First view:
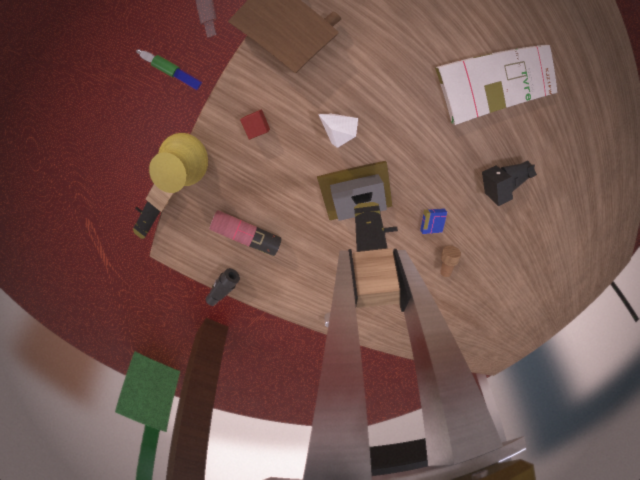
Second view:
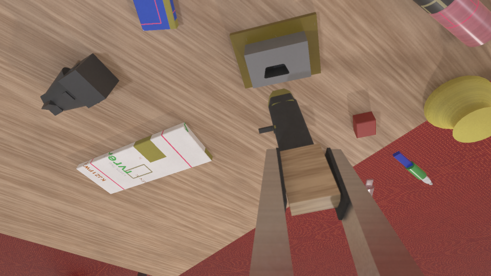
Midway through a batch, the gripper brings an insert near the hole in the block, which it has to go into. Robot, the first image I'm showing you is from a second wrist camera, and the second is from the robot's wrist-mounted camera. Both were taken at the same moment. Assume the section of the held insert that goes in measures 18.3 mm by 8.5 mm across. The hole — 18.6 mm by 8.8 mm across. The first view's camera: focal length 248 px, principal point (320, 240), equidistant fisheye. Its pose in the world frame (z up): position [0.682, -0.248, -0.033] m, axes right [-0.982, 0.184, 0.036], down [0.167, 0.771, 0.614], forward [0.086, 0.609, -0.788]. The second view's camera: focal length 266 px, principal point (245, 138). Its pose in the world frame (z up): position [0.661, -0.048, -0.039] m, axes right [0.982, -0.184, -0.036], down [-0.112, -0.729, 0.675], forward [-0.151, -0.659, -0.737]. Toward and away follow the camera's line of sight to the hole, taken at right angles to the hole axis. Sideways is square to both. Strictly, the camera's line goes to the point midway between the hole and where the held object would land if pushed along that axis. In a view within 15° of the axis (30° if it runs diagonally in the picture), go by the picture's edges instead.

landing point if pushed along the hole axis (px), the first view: (361, 193)
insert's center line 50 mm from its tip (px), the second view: (295, 143)
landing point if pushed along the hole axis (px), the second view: (277, 77)
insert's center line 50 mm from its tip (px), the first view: (371, 247)
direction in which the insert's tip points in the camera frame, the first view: [0.08, -0.61, 0.79]
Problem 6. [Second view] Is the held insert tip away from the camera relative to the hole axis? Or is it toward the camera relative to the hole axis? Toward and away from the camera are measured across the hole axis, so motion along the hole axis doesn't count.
away
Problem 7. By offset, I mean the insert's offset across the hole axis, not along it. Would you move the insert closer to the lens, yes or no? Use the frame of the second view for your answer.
Yes
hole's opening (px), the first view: (362, 198)
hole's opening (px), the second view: (275, 70)
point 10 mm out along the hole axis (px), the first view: (364, 204)
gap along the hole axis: 21.0 mm
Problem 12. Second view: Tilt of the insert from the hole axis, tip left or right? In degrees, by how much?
left, 7°
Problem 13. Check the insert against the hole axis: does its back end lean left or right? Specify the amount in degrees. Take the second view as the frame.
right, 7°
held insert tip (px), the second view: (278, 92)
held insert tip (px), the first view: (366, 205)
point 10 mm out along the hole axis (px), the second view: (276, 77)
